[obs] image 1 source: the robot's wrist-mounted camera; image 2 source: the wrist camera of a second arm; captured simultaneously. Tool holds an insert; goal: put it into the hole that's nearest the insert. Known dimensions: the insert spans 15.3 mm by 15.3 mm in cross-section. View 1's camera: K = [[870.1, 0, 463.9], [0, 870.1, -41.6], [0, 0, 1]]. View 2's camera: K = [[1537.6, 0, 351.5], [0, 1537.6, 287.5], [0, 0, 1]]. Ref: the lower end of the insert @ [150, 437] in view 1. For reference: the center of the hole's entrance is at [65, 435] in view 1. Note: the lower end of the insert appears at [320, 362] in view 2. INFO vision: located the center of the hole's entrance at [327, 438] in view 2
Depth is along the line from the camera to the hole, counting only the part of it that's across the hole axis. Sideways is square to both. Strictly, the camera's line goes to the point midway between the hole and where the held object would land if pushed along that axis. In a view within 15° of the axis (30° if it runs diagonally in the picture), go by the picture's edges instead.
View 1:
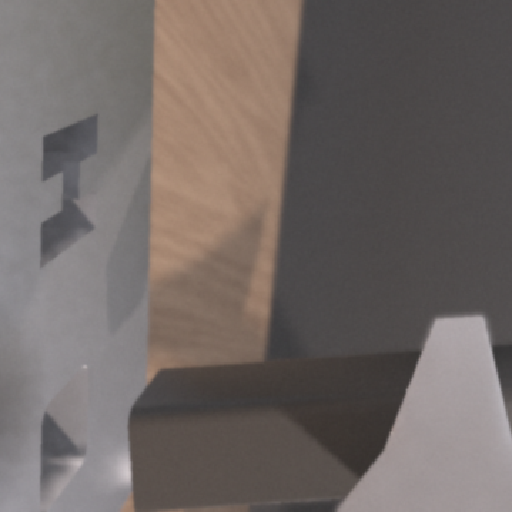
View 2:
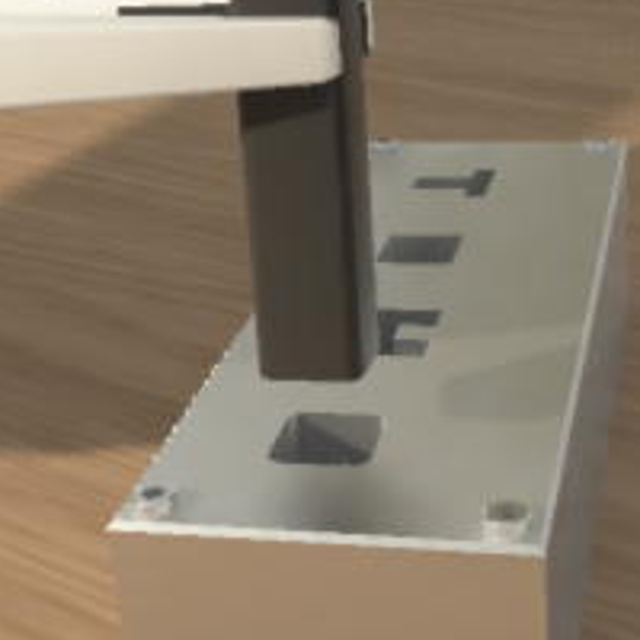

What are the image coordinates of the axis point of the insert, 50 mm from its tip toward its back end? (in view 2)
[296, 19]

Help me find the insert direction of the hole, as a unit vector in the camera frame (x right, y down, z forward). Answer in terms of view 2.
[0.08, 0.92, 0.39]

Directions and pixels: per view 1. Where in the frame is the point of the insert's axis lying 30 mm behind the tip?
[349, 423]

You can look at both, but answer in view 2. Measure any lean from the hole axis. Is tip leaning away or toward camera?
toward

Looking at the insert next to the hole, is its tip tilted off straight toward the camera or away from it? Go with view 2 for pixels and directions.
Its tip is tilted off toward the camera.

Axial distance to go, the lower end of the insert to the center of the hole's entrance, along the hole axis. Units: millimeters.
12.7 mm

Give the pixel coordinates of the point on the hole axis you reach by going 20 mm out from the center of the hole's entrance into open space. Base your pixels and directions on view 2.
[316, 316]

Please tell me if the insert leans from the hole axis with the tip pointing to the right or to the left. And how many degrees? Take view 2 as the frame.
left, 1.3°

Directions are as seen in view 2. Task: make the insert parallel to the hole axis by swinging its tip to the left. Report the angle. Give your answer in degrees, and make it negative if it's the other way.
-1.3

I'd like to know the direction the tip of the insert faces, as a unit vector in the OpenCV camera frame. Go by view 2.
[0.06, 0.95, 0.31]

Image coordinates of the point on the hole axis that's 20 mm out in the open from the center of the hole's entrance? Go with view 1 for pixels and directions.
[198, 438]

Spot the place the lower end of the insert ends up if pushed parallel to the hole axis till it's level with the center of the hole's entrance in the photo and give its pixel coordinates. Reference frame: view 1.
[65, 435]

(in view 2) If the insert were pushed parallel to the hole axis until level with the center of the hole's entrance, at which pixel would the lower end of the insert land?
[327, 438]
